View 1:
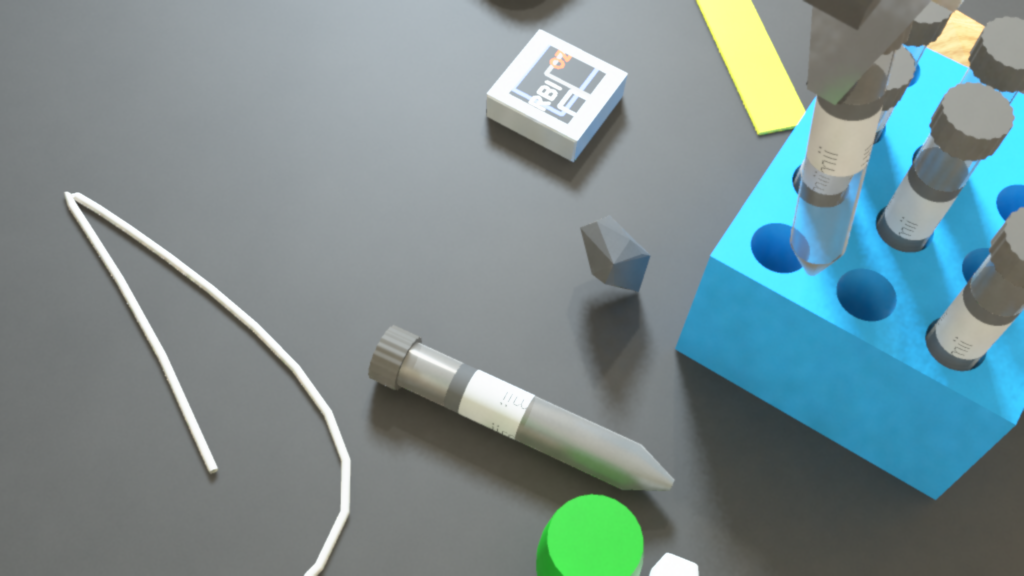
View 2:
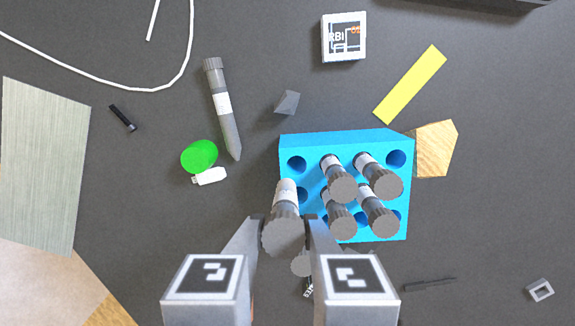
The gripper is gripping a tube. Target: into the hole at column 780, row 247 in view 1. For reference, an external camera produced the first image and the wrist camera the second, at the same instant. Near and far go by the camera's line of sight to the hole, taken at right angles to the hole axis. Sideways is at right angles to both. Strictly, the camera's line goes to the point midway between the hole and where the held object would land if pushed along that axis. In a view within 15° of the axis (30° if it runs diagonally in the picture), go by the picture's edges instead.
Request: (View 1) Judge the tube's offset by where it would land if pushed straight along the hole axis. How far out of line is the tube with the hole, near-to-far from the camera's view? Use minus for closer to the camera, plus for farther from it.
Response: -10 mm
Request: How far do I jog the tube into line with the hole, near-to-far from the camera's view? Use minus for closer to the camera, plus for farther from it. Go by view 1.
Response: +10 mm
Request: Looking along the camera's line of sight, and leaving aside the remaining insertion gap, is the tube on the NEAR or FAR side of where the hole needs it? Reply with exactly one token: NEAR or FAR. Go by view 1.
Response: NEAR
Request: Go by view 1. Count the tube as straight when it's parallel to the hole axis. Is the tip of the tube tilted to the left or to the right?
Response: The tip is tilted to the right.
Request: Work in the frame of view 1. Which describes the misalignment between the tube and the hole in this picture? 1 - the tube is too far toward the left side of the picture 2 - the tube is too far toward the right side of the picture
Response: 2
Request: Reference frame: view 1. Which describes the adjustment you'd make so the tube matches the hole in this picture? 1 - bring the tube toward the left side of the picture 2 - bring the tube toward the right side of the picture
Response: 1
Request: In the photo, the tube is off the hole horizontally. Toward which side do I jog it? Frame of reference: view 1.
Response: The left side
